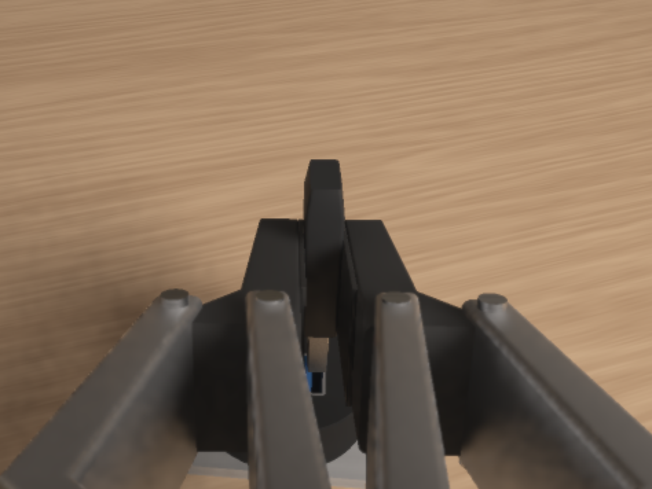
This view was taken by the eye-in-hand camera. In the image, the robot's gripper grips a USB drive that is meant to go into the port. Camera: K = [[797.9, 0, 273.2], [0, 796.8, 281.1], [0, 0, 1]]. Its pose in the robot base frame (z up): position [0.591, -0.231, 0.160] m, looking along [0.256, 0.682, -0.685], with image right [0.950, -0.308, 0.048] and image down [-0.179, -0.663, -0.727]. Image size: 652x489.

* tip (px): [316, 354]
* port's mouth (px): [312, 374]
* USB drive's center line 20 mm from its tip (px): [319, 290]
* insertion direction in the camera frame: [-0.05, 0.77, 0.63]
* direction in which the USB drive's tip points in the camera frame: [0.00, 0.76, 0.64]
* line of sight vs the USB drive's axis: 45°
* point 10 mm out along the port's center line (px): [316, 343]
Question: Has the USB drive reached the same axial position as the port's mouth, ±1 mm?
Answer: no
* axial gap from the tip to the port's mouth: 4.3 mm
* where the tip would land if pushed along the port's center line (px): [314, 367]
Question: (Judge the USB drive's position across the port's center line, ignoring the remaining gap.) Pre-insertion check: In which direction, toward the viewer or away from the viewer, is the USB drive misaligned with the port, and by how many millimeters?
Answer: Away from the viewer, 2.4 mm
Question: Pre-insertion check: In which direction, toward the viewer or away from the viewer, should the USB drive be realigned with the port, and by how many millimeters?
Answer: Toward the viewer, 2.4 mm
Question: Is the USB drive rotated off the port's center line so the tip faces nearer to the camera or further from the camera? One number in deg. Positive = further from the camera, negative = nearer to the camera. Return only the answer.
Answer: 1
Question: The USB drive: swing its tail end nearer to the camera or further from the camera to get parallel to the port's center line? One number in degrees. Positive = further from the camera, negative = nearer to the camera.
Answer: 1
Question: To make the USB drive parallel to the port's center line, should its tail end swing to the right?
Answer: yes
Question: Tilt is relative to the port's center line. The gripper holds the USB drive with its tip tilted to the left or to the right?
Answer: The tip is tilted to the right.
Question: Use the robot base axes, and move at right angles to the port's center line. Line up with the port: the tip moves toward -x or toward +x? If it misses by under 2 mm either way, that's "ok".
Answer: ok
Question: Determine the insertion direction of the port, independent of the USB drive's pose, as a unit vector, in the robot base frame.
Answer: [-0.03, -0.07, -1.00]
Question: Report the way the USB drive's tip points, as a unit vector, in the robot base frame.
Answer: [0.03, -0.07, -1.00]
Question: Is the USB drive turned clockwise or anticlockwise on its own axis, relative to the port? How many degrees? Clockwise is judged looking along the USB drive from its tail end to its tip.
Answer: 2° anticlockwise
